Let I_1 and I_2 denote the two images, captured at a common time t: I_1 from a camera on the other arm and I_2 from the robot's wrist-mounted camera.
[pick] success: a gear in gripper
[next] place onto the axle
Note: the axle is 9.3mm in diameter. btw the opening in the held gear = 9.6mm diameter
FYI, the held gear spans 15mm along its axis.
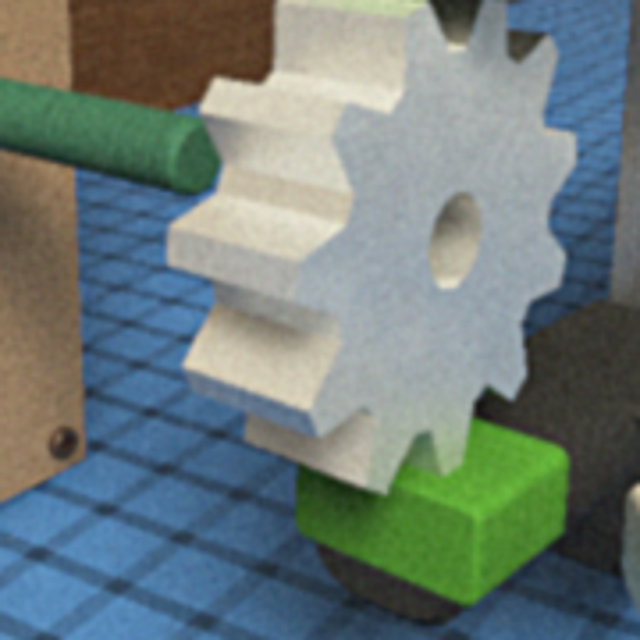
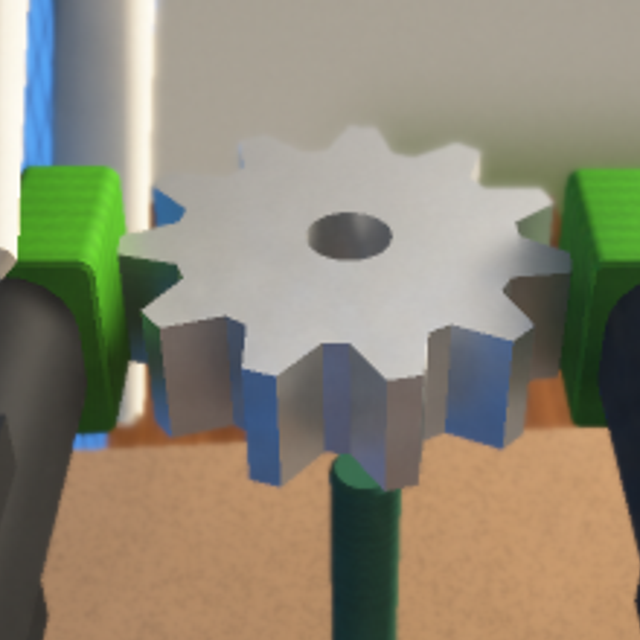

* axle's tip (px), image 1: (200, 158)
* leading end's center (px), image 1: (333, 211)
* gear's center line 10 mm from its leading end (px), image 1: (412, 230)
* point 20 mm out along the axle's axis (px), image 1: (340, 190)
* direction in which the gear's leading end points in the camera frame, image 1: [-0.78, -0.14, 0.61]
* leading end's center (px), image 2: (349, 341)
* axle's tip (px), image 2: (365, 466)
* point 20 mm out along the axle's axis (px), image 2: (366, 344)
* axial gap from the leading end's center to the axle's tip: 19.8 mm
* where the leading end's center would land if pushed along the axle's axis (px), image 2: (349, 462)
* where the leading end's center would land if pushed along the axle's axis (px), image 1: (194, 177)

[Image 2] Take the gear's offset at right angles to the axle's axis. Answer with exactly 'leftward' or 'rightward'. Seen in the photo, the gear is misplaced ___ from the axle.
leftward

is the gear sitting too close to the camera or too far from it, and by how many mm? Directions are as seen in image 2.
too far from the camera, 0.9 mm

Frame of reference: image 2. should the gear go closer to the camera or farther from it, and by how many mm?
closer to the camera, 0.9 mm

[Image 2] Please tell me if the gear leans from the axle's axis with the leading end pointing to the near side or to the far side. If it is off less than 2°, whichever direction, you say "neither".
neither

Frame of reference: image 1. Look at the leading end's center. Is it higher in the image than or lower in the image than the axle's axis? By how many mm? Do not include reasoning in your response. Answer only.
2.2 mm lower

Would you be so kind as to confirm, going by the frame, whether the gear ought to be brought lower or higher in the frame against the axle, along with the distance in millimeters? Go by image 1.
Higher, 2.2 mm
